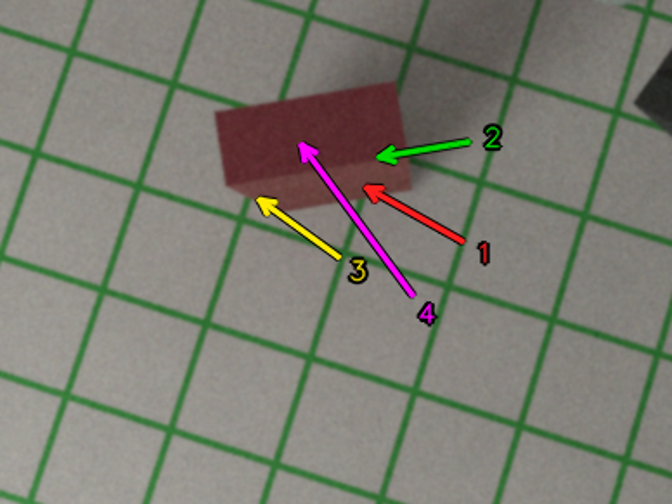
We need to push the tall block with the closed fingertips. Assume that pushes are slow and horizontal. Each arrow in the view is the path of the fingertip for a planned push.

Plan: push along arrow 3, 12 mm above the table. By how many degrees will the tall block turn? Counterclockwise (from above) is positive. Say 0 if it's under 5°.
-26
